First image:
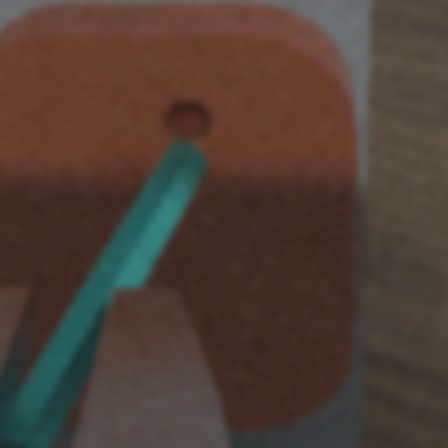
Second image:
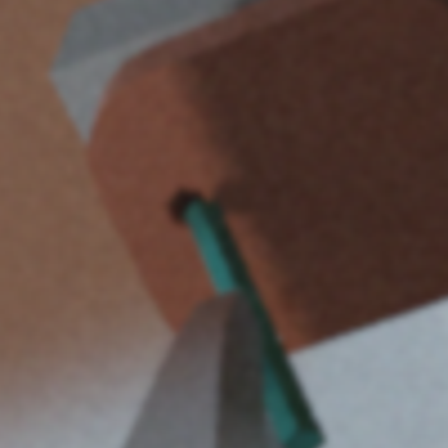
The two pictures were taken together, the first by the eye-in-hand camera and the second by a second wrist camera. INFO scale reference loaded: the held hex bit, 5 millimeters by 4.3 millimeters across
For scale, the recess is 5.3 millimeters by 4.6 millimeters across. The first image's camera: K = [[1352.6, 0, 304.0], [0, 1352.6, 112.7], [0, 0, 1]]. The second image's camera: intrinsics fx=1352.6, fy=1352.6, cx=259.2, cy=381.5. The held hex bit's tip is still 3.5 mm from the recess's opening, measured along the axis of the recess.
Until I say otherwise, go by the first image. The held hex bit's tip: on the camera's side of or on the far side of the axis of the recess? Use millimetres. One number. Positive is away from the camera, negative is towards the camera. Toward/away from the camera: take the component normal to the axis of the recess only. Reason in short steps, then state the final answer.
The first image: tip at (187, 157), recess at (187, 123)
The second image: tip at (203, 212), recess at (189, 208)
Let g be the gap along the axis, d the offset away from the first image's camera, and s the offset to the right in the first image
s ≈ 0.6 mm
In the first image it looks 3.3 mm out along the axis: 0.42 g + 0.91 d = 3.3
In the second image it looks 0.4 mm out along the axis: 0.43 g - 0.28 d - 0.86 s = 0.4
Solving: g = 3.5 mm, d = 2.0 mm
So: 2.0

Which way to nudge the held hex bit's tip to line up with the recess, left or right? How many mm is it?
0.6 mm left

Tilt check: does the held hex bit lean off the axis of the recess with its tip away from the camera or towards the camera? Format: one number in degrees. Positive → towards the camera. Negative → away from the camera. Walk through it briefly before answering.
Tip at (187, 157)
30 mm back along its center line: (66, 364)
If it were straight, that would be at (158, 317)
The difference has a component of 73.8 px away from the camera
At about 10.03 px/mm, that's 73.8 / 10.03 = 7.4 mm
Its tail end leans asin(7.4 / 30) = 14° that way, so its tip points towards the camera
So: 14

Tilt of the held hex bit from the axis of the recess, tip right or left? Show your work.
Tip at (187, 157)
30 mm back along its center line: (66, 364)
If it were straight, that would be at (158, 317)
The difference has a component of 84.0 px left
At about 12.04 px/mm, that's 84.0 / 12.04 = 7.0 mm
Its tail end leans asin(7.0 / 30) = 13° that way, so its tip points right
So: Right

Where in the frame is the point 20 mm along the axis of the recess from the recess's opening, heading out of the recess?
(169, 215)

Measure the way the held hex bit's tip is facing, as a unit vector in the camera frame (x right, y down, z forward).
[0.28, -0.56, 0.78]

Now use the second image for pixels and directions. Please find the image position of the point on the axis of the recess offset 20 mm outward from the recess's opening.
(181, 285)

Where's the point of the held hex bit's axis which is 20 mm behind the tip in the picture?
(249, 315)

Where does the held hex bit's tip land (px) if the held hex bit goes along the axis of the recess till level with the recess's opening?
(204, 200)

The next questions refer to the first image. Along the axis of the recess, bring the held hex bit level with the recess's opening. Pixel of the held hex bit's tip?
(190, 142)

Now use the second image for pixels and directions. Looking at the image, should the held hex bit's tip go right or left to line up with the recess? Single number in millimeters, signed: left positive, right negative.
1.8

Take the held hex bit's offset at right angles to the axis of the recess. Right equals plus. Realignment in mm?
-1.8 mm

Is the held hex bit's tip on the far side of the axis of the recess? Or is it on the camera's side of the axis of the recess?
Camera's side

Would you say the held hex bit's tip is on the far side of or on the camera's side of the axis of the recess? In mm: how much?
1.2 mm to the camera's side
